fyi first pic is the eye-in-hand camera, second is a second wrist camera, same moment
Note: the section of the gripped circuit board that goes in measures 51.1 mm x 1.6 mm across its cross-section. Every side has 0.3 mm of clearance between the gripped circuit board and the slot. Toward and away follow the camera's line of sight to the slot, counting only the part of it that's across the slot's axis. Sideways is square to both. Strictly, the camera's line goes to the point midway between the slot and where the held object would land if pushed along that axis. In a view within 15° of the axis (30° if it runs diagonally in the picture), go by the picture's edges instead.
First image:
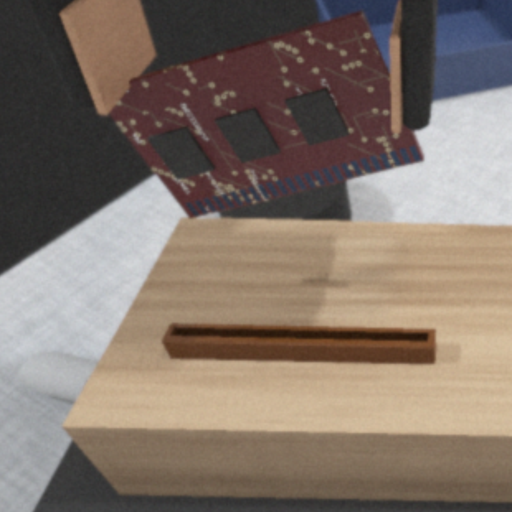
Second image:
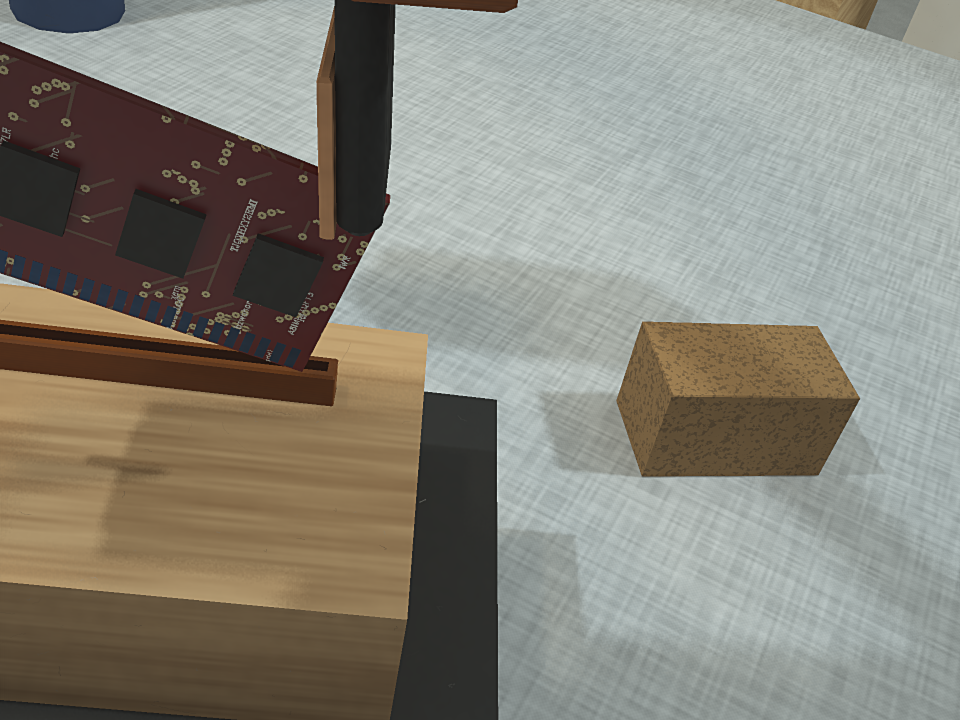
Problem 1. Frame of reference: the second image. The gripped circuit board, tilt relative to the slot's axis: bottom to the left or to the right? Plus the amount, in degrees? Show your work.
Bottom at [105, 304]
30 mm back along its center line: [163, 112]
If it were straight, that would be at [78, 80]
The difference has a component of 81.7 px to the right
At about 10.1 px/mm, that's 81.7 / 10.1 = 8.1 mm
Its top leans asin(8.1 / 30) = 16° that way, so its bottom points to the left
So: Left, 16°
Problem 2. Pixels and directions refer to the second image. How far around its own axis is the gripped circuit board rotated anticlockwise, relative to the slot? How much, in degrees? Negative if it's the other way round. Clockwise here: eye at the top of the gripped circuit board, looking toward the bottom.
1
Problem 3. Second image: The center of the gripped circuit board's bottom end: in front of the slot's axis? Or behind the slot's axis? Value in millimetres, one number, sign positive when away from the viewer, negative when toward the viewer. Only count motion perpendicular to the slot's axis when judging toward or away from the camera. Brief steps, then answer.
The second image: bottom at [105, 304], slot at [157, 346]
The first image: bottom at [304, 189], slot at [300, 334]
Let g be the gap along the axis, d the offset away from the second image's camera, and s the offset to the right in the second image
s ≈ -6.2 mm
In the second image it looks 5.7 mm out along the axis: 0.75 g + 0.66 d + 0.02 s = 5.7
In the first image it looks 27.1 mm out along the axis: 0.63 g - 0.77 d + 0.11 s = 27.1
Solving: g = 23.0 mm, d = -17.3 mm
So: -17.3
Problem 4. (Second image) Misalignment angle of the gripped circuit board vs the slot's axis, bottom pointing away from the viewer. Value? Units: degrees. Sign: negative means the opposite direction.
9
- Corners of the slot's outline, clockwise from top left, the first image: [174, 327], [428, 332], [427, 341], [169, 335]
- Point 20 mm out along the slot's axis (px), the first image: [280, 266]
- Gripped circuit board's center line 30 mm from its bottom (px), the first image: [224, 54]
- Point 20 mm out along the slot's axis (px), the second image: [149, 238]
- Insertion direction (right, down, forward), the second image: [-0.15, 0.74, 0.65]
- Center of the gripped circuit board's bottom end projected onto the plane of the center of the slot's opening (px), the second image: [120, 433]
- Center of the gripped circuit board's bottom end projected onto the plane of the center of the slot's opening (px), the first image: [322, 267]
